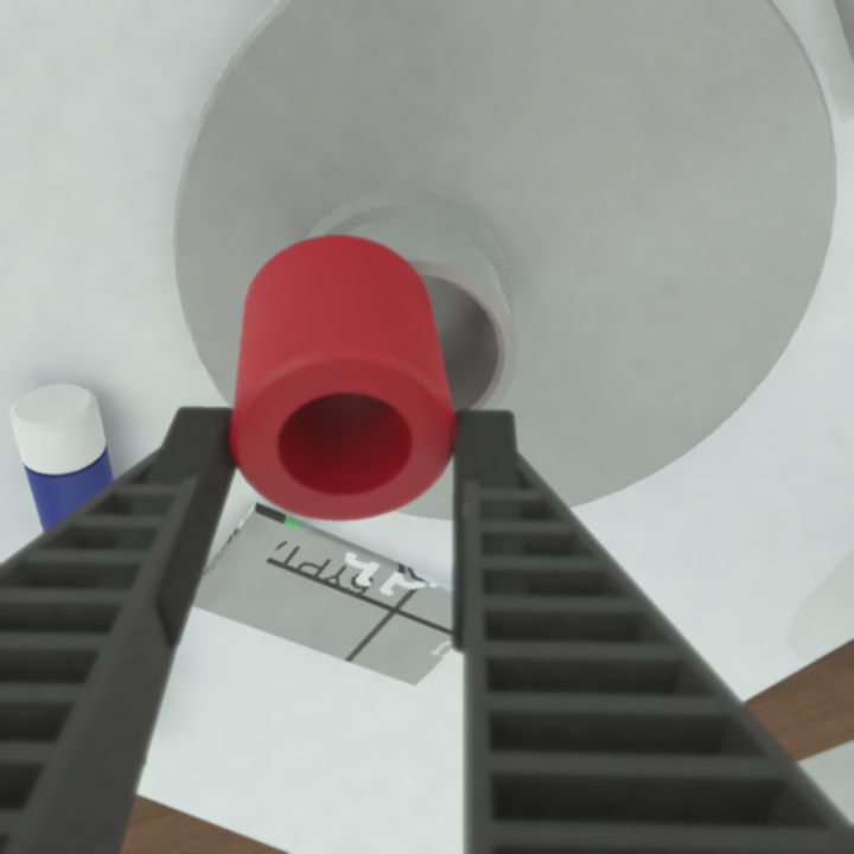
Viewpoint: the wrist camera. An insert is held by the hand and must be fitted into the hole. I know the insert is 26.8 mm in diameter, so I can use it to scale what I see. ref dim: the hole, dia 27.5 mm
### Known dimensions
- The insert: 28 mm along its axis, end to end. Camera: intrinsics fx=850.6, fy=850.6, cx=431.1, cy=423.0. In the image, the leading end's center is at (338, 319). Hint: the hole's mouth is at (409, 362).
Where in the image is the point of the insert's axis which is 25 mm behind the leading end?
(344, 431)

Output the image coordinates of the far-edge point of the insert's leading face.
(346, 393)

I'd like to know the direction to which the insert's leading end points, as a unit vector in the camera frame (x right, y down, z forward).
[-0.11, -0.63, 0.77]

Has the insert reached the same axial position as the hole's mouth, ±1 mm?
Yes

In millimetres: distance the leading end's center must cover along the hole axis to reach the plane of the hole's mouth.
1.0 mm

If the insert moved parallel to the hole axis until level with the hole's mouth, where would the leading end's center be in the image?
(338, 316)

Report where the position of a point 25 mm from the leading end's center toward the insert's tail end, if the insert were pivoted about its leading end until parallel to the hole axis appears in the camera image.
(339, 422)

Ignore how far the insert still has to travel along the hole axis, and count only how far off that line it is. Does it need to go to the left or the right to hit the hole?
right

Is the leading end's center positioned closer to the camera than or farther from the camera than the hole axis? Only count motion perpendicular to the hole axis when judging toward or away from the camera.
Closer

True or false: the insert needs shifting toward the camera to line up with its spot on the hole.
False

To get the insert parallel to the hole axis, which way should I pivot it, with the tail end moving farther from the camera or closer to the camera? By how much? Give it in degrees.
Closer, 3°

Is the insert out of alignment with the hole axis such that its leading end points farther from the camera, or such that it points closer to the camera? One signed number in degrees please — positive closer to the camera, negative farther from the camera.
3

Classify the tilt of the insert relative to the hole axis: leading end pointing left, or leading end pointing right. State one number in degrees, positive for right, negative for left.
-1

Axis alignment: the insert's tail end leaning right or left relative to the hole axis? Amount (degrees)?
Right, 1°
